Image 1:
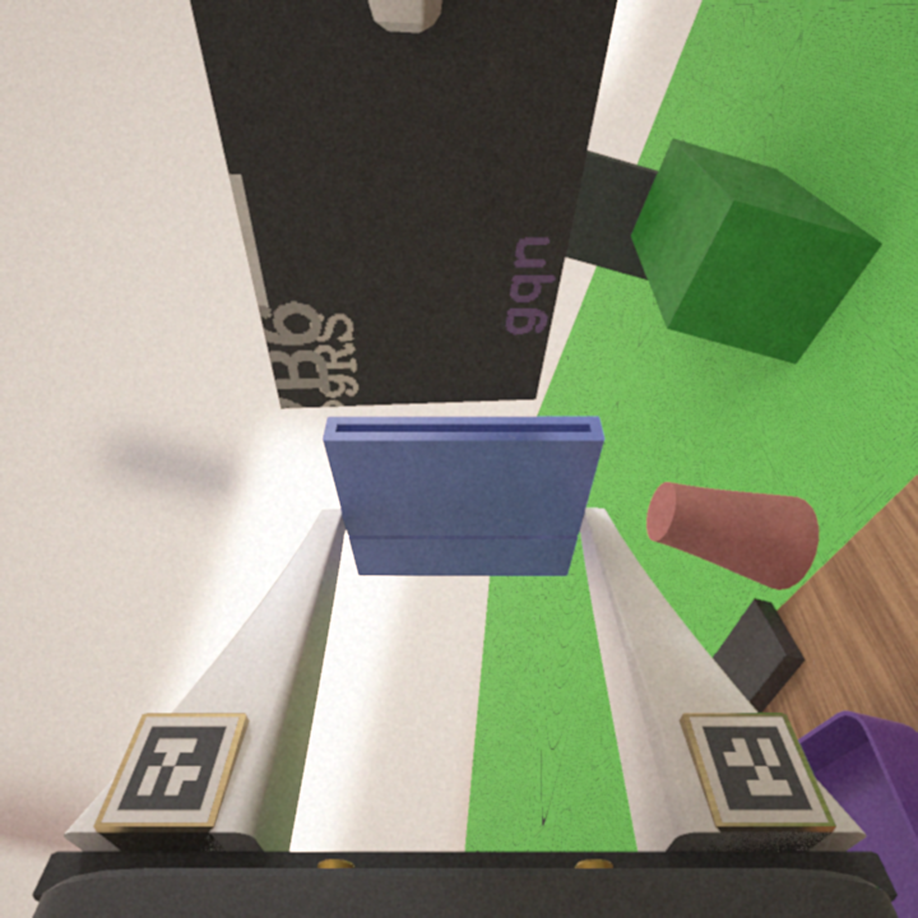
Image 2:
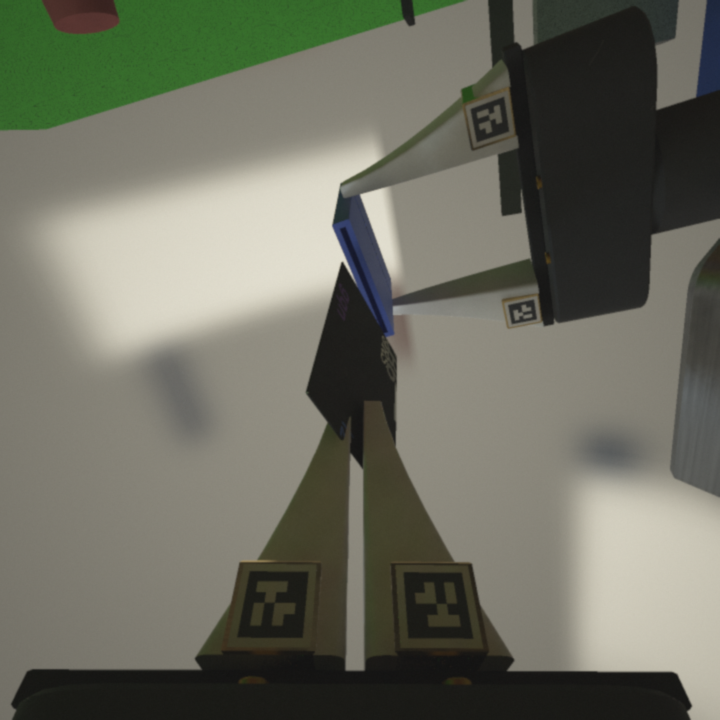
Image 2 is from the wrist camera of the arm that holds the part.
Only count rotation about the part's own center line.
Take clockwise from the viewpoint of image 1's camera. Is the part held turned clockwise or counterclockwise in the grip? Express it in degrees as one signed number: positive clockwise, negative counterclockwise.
-29
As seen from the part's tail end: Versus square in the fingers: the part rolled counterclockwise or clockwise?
counterclockwise
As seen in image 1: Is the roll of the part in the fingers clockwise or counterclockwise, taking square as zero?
counterclockwise
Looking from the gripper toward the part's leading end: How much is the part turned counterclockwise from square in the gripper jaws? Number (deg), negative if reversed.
29
